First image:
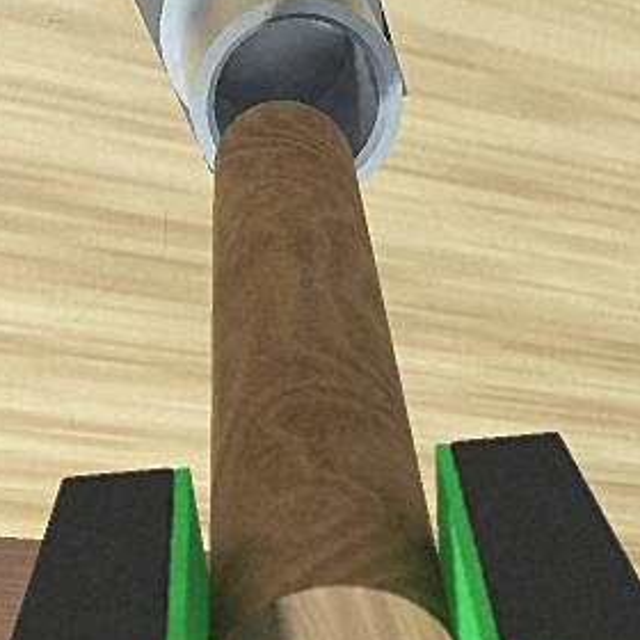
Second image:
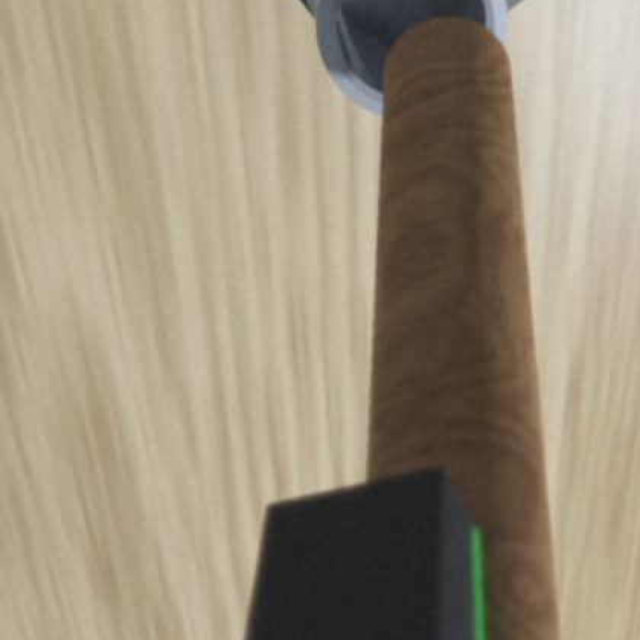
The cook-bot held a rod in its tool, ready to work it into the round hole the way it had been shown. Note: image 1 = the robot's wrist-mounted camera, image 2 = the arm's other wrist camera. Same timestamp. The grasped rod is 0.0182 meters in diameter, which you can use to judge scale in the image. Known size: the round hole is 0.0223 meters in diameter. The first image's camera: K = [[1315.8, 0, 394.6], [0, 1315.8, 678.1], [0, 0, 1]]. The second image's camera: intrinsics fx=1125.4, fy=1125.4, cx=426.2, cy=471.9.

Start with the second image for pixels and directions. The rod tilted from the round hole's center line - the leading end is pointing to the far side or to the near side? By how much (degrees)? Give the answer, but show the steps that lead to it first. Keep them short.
If it were straight, the rod would be seen about 24° from end-on
It's seen about 32° from end-on
Its back end leans 32 - 24 = 8° to the far side, so its leading end points to the near side
Final answer: 8° to the near side
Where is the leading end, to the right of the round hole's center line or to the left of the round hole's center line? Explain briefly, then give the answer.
Leading end at (447, 76), round hole at (412, 29)
Gap along the axis ≈ 10.8 mm
Pushed straight in, it lands at (440, 46)
Its miss has a component of 24.4 px right
Scale that way ≈ 6.77 px/mm
Offset = 24.4 / 6.77 = 3.6 mm
Final answer: right
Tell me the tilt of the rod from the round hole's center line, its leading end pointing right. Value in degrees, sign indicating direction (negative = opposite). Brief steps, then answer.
Leading end at (447, 76)
50 mm back along its center line: (452, 319)
If it were straight, that would be at (491, 269)
The difference has a component of 48.2 px left
At about 8.97 px/mm, that's 48.2 / 8.97 = 5.4 mm
Its back end leans asin(5.4 / 50) = 6° that way, so its leading end points right
Final answer: 6
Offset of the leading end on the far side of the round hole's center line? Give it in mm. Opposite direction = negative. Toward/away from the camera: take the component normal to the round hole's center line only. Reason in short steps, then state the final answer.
The second image: leading end at (447, 76), round hole at (412, 29)
The first image: leading end at (284, 173), round hole at (298, 109)
Let g be the gap along the axis, d the offset away from the second image's camera, and s the offset to the right in the second image
s ≈ 3.6 mm
In the second image it looks 7.1 mm out along the axis: 0.37 g + 0.93 d - 0.03 s = 7.1
In the first image it looks 6.5 mm out along the axis: 0.43 g - 0.35 d + 0.83 s = 6.5
Solving: g = 10.9 mm, d = 3.4 mm
Final answer: 3.4
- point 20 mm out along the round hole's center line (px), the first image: (324, 181)
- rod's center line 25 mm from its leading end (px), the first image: (292, 253)
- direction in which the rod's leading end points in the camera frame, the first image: [-0.10, -0.65, 0.75]
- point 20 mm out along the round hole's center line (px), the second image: (423, 88)
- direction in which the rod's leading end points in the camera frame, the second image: [0.00, -0.78, 0.63]
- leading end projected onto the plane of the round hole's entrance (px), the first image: (272, 135)
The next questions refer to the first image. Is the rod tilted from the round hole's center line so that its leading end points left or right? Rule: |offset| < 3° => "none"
right
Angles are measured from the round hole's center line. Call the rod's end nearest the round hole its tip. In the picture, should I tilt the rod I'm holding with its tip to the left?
Yes
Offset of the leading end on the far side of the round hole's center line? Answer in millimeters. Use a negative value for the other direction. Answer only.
2.1
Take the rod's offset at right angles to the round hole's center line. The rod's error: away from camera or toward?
Away from the camera.
